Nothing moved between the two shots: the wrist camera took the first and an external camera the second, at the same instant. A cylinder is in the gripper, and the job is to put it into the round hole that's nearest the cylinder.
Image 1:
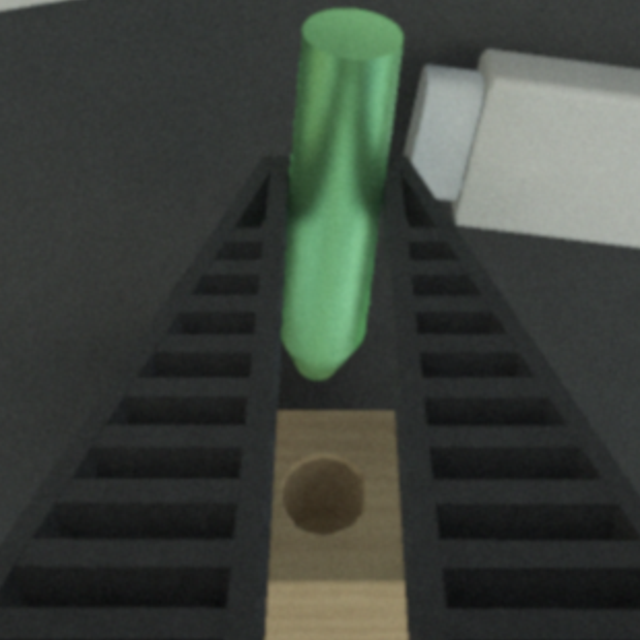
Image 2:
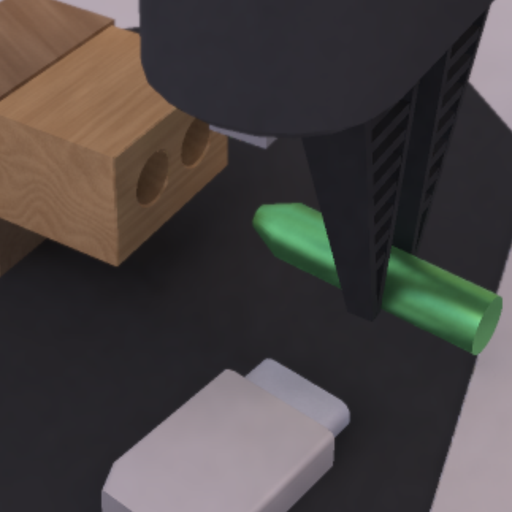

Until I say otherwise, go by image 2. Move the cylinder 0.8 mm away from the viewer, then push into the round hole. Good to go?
Not yet. That move goes the wrong way. Tilt the cylinder's tail end 4° toward the top of the picture and 3° away from the viewer, pivoting on its tip. Move the cylinder 0.8 mm toward the viewer. Then guide it straight in.
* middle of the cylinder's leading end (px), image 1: (316,364)
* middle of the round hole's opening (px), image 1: (323,492)
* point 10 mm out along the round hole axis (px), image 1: (323,448)
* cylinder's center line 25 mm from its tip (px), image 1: (331,228)
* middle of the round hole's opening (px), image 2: (154,178)
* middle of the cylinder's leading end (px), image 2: (260,216)
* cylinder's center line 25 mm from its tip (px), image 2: (356,262)
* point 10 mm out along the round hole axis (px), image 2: (191,192)
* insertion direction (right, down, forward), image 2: [-0.87, -0.28, 0.40]
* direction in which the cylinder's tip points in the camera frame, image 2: [-0.82, -0.33, 0.46]
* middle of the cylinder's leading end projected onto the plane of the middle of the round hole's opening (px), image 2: (156,177)
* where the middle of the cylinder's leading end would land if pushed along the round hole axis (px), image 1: (318,491)
